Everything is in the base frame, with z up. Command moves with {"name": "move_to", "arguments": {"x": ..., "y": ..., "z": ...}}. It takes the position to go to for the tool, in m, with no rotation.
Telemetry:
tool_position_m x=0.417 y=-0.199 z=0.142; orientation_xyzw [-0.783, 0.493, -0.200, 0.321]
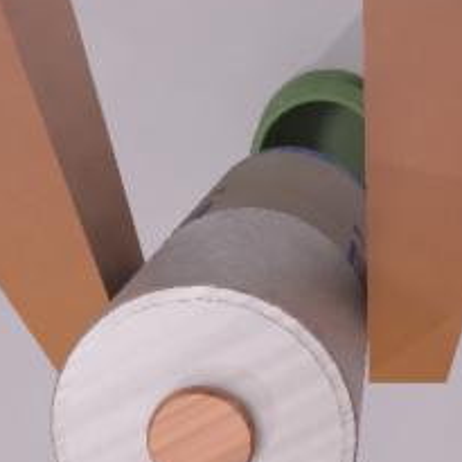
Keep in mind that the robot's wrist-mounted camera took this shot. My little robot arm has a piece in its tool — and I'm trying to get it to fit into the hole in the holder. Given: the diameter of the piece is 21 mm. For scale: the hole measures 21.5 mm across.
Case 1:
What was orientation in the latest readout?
[-0.783, 0.493, -0.200, 0.321]
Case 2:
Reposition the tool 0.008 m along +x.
{"name": "move_to", "arguments": {"x": 0.425, "y": -0.199, "z": 0.142}}
